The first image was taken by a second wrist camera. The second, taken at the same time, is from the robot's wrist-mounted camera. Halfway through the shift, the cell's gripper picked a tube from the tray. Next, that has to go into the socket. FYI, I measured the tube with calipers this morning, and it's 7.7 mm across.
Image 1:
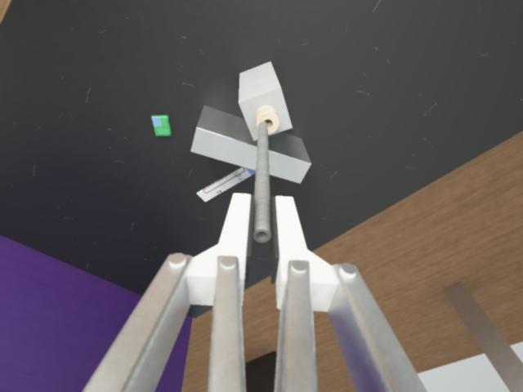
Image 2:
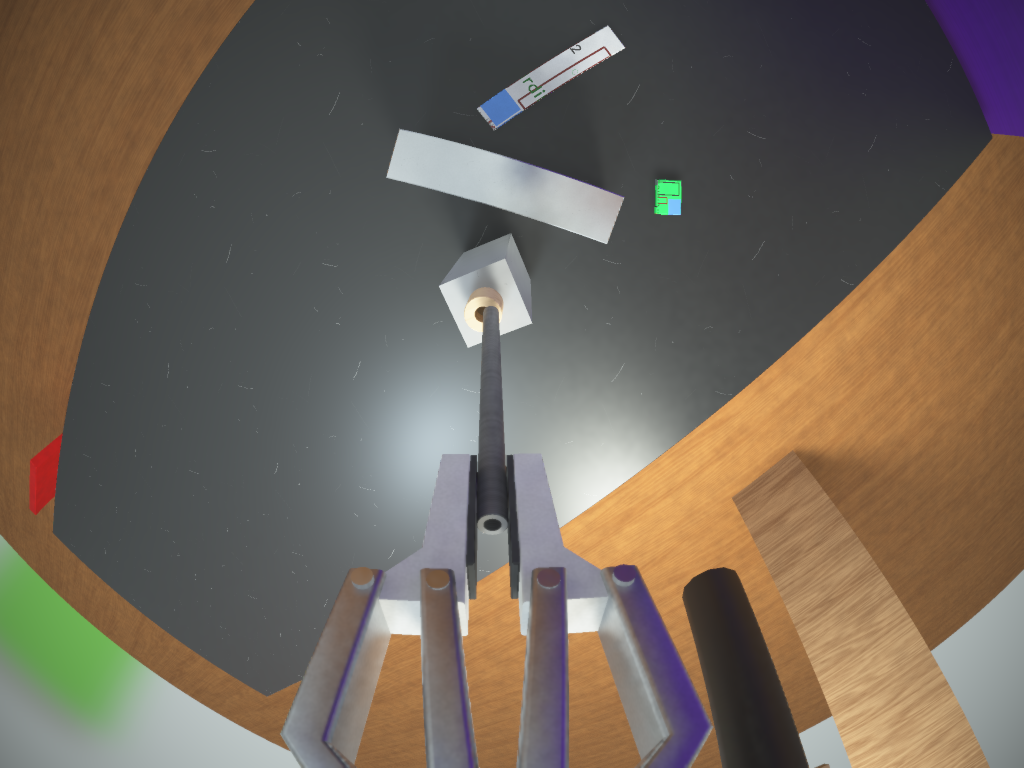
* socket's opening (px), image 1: (268, 123)
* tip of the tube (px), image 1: (263, 125)
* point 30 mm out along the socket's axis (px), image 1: (271, 139)
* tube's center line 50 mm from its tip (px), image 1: (262, 149)
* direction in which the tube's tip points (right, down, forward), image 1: [0.01, -0.55, 0.84]
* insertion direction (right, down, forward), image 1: [-0.06, -0.61, 0.79]
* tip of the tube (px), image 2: (491, 313)
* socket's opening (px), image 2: (482, 314)
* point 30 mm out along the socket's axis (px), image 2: (476, 335)
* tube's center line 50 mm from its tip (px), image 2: (491, 360)
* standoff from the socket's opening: 2 mm
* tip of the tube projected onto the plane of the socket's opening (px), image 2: (491, 312)
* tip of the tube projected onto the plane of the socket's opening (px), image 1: (262, 125)
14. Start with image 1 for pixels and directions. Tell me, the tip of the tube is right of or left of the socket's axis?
left
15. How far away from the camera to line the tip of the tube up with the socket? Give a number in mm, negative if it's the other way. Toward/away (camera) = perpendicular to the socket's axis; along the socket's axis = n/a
0
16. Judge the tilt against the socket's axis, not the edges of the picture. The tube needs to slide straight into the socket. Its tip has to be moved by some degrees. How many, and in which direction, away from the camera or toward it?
5.4 degrees, toward the camera.
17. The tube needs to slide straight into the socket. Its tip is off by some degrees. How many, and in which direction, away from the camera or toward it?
5.4 degrees, away from the camera.
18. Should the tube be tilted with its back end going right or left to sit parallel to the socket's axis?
right
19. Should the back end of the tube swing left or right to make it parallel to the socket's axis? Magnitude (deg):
right, 2.8 degrees
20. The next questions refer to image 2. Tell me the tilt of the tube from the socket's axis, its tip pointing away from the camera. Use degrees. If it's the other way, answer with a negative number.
-3.5
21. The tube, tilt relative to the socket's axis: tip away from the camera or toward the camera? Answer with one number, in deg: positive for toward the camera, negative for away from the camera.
+3.5
